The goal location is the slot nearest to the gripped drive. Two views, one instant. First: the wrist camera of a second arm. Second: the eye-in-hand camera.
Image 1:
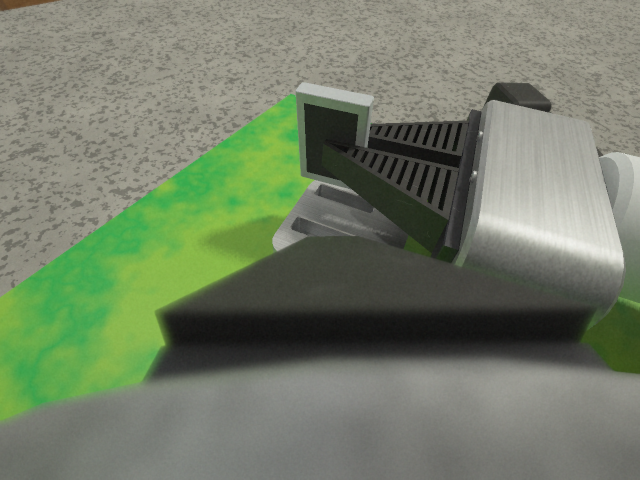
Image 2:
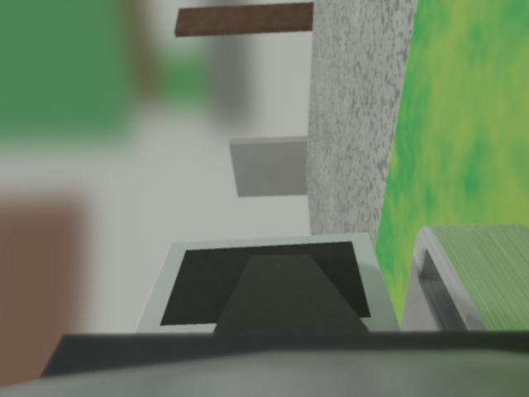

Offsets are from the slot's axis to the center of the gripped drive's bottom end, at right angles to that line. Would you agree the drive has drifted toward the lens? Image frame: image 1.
No
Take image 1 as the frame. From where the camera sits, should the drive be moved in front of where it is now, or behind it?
in front
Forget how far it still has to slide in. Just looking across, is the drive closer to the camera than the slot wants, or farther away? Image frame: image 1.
farther away
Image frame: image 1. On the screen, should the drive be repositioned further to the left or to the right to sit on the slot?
It should be repositioned further to the right.
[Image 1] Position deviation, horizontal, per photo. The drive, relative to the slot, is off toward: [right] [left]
Left
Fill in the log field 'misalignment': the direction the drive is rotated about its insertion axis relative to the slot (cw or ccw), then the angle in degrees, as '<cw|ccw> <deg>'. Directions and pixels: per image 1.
ccw 3.3
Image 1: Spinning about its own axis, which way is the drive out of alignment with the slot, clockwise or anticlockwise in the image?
It's out anticlockwise.
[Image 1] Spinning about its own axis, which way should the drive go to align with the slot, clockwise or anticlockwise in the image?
It should go clockwise.
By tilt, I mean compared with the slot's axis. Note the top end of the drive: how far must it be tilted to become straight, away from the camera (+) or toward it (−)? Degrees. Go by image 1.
2.3°
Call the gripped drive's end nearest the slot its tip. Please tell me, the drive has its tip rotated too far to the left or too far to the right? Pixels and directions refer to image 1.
Too far to the right.
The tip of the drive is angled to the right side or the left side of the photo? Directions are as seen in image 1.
It is angled to the right side.
